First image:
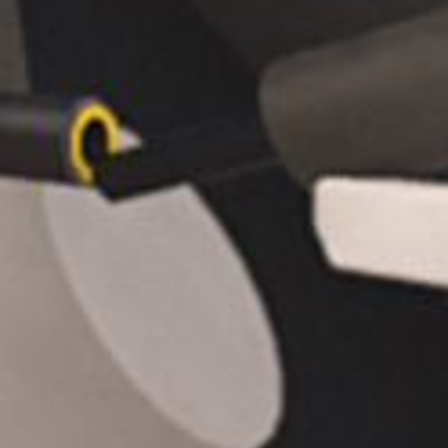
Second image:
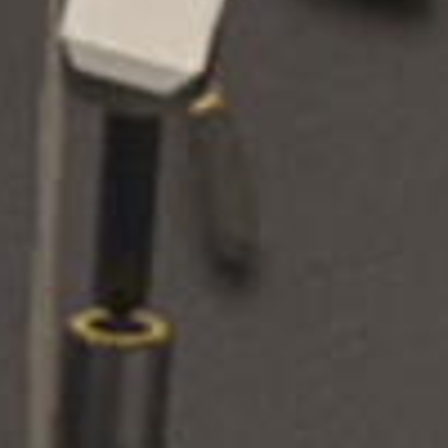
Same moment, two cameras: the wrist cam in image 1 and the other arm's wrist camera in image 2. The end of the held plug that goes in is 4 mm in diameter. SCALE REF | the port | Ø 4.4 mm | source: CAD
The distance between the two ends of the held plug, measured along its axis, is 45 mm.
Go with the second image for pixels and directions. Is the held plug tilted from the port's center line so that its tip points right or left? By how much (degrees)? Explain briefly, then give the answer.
Tip at (120, 304)
10 mm back along its center line: (129, 179)
If it were straight, that would be at (131, 159)
The difference has a component of 0.6 px left
At about 15.17 px/mm, that's 0.6 / 15.17 = 0.0 mm
Its back end leans asin(0.0 / 10) = 0° that way
Answer: 0 degrees
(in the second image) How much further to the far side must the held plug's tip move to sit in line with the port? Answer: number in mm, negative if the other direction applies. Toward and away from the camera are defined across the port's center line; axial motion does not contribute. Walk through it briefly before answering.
The second image: tip at (120, 304), port at (119, 326)
The first image: tip at (101, 180), port at (94, 143)
Let g be the gap along the axis, d the offset away from the second image's camera, and s the offset to the right in the second image
s ≈ -0.1 mm
In the second image it looks 1.5 mm out along the axis: 0.95 g + 0.31 d = 1.5
In the first image it looks 2.9 mm across the axis (down is positive): 1.0 d + 0.08 s = 2.9
Solving: g = 0.6 mm, d = 2.9 mm
Answer: -2.9
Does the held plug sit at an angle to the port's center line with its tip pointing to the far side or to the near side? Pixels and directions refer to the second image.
Far side
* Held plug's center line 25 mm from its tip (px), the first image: (392, 102)
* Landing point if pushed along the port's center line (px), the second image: (119, 312)
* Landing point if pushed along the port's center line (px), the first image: (95, 180)
